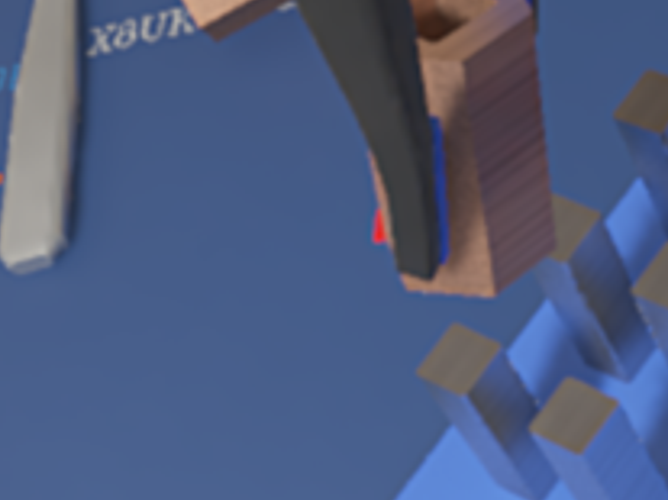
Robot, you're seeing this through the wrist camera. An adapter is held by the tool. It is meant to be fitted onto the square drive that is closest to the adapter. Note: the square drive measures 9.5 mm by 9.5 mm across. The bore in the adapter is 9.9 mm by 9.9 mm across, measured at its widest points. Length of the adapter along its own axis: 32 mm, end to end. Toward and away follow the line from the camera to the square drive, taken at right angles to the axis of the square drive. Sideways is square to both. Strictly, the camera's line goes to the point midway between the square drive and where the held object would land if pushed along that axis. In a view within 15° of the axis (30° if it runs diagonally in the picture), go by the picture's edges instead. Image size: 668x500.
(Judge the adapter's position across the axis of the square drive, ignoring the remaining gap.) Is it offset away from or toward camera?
Away

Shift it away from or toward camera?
Toward

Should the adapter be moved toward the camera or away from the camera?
toward the camera

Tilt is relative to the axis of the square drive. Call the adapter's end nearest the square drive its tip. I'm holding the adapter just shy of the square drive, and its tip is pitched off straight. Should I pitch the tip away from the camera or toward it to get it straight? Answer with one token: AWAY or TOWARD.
AWAY

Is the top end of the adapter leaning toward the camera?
No

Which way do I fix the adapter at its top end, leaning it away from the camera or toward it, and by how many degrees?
Toward the camera, 5.6°

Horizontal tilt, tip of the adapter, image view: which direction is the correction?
Right

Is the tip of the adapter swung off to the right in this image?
No.

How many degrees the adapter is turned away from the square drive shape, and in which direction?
2.7° clockwise

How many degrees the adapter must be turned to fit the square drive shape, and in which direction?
2.7° counterclockwise

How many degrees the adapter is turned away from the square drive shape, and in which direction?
2.7° clockwise
